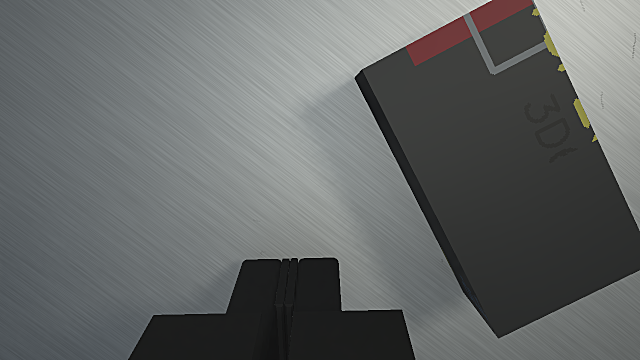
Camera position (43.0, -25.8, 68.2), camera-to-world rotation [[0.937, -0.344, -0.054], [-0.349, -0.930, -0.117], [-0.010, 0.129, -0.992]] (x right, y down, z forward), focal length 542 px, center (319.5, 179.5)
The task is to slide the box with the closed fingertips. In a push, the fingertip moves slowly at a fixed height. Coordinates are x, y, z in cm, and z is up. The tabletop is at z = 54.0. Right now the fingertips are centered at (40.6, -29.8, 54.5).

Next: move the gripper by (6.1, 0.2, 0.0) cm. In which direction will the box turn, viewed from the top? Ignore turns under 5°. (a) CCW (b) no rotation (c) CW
a
